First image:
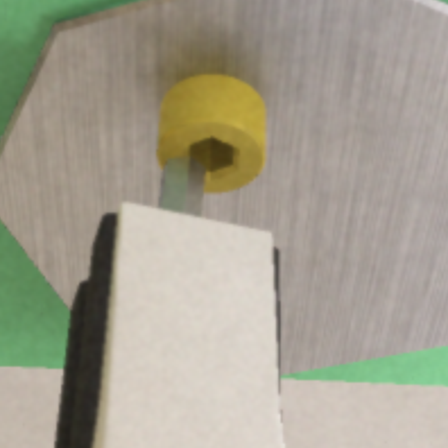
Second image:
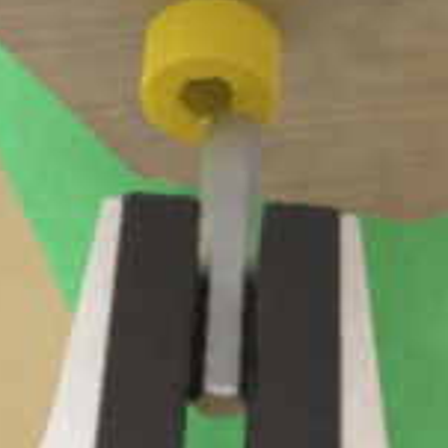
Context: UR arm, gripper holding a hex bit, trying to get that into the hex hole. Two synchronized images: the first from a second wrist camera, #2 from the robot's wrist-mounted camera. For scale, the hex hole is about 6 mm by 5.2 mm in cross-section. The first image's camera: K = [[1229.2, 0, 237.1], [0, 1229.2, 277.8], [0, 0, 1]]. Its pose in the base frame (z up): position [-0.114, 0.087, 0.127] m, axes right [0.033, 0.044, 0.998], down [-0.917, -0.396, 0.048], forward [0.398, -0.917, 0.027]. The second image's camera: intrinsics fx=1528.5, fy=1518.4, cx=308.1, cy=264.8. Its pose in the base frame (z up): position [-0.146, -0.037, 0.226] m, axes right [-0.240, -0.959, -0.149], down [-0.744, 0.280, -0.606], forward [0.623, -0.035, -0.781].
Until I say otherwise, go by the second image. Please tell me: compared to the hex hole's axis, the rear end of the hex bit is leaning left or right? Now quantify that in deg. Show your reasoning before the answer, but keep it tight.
Leading end at (233, 125)
30 mm back along its center line: (219, 402)
If it were straight, that would be at (217, 396)
The difference has a component of 2.9 px right
At about 12.34 px/mm, that's 2.9 / 12.34 = 0.2 mm
Its rear end leans asin(0.2 / 30) = 0° that way
Answer: 0 deg
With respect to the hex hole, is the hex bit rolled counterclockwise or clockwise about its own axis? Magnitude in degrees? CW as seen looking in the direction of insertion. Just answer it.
14 deg clockwise
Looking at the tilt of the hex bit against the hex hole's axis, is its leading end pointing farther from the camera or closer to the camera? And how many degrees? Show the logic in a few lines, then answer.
If it were straight, the hex bit would be seen about 47° from end-on
It's seen about 49° from end-on
Its rear end leans 49 - 47 = 2° farther from the camera, so its leading end points closer to the camera
Answer: 2 deg closer
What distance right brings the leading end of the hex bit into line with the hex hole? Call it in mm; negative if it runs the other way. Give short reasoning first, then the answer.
Leading end at (233, 125), hex hole at (209, 102)
Gap along the axis ≈ 0.2 mm
Pushed straight in, it lands at (233, 123)
Its miss has a component of 25.3 px right
Scale that way ≈ 10.86 px/mm
Offset = 25.3 / 10.86 = 2.3 mm
Answer: -2.3
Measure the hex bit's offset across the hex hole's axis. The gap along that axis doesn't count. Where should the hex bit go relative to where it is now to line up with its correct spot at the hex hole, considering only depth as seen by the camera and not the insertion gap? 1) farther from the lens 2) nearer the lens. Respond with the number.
2
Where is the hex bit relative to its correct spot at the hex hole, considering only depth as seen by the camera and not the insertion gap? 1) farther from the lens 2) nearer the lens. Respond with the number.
1
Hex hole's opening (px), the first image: (211, 158)
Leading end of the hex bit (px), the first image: (184, 168)
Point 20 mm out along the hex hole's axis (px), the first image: (204, 297)
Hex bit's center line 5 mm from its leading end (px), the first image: (180, 201)
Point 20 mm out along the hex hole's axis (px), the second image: (196, 275)
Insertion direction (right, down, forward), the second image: [0.01, -0.79, 0.61]
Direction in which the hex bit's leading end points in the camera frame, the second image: [0.01, -0.81, 0.58]
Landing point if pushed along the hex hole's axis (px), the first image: (184, 167)
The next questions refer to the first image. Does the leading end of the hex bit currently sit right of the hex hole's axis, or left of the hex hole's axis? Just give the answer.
Left
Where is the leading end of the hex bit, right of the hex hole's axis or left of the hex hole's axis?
Left
